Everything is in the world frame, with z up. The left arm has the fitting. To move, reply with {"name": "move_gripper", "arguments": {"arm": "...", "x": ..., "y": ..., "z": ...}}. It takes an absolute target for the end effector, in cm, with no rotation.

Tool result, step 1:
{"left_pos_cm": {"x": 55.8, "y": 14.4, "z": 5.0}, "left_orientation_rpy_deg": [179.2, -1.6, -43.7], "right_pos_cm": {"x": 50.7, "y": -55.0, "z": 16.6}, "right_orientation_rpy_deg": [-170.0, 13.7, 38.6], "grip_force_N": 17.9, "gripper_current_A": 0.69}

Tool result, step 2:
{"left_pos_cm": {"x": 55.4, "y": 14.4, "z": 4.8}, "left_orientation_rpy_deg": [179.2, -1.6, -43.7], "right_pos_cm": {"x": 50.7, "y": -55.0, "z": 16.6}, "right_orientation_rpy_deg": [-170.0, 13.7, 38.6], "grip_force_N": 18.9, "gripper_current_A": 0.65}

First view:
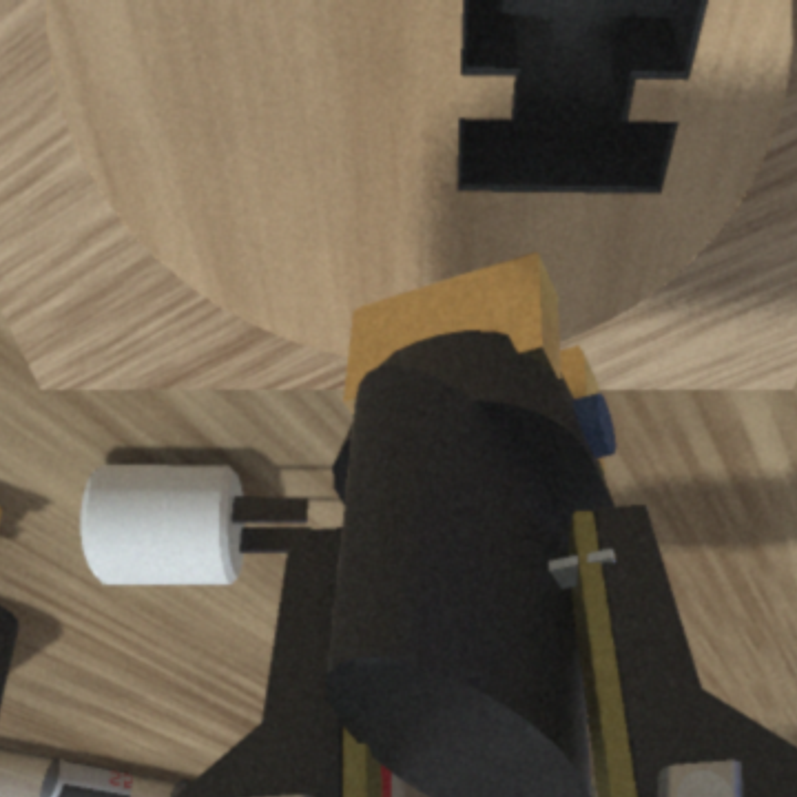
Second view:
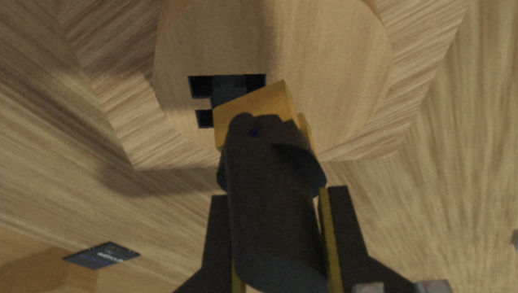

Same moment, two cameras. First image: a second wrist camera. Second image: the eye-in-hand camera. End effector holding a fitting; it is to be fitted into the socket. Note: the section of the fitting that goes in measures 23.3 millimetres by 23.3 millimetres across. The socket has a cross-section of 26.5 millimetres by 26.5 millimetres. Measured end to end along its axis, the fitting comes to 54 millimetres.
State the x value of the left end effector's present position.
55.4 cm
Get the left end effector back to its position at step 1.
{"name": "move_gripper", "arguments": {"arm": "left", "x": 55.8, "y": 14.4, "z": 5.0}}
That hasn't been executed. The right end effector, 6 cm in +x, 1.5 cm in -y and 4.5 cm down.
{"name": "move_gripper", "arguments": {"arm": "right", "x": 56.7, "y": -56.5, "z": 12.1}}
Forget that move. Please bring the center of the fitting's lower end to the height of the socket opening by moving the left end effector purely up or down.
{"name": "move_gripper", "arguments": {"arm": "left", "x": 55.4, "y": 14.4, "z": 2.4}}
